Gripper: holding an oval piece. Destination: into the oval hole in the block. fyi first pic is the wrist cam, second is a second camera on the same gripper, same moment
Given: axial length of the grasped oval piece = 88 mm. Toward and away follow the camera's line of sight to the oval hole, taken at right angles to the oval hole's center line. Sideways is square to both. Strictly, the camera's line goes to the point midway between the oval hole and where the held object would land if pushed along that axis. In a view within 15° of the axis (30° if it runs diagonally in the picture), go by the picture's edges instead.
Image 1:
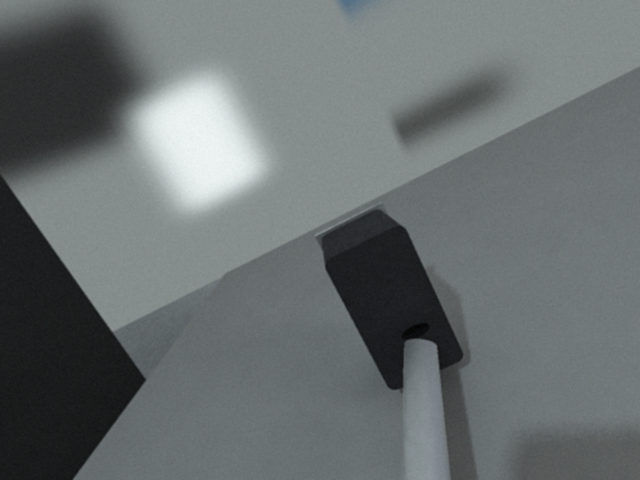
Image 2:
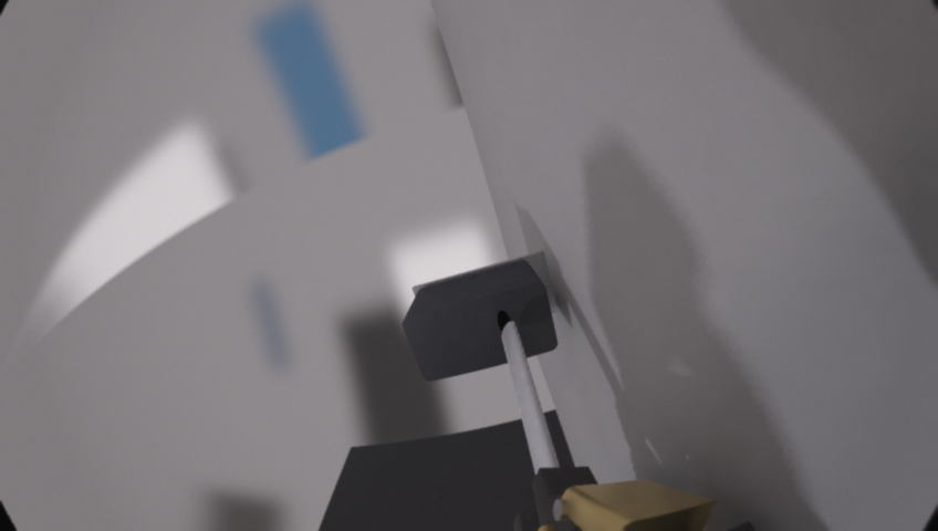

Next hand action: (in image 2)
Swing the oval piece's rear end 17° towards the camera, pivoting on its tip. Twist it 25° counterclockwise, as seen from its rear end. Shift the oval piece 0.9 mm left and 0.7 mm towards the camera. Then push it straight in.
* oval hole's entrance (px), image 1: (415, 331)
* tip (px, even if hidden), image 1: (420, 343)
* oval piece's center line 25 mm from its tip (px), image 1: (422, 390)
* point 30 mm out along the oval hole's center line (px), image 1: (441, 374)
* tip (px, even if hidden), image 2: (508, 330)
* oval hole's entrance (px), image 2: (504, 322)
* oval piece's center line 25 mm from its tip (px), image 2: (520, 374)
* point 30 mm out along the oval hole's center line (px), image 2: (511, 354)
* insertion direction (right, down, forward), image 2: [0.00, -0.22, 0.98]
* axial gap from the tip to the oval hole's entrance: 7.9 mm
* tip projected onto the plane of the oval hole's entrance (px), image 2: (506, 323)
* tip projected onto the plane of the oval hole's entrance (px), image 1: (414, 334)
